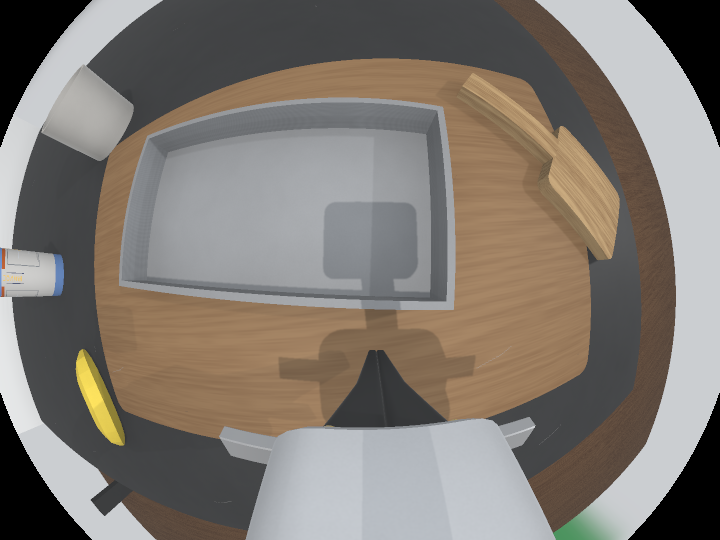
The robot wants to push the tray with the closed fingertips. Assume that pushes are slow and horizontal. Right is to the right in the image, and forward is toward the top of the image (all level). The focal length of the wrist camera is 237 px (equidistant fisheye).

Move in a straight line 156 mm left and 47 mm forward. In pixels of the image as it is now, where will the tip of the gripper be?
[146, 269]

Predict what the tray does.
It slides, and turns clockwise by about 5° (seen from above).
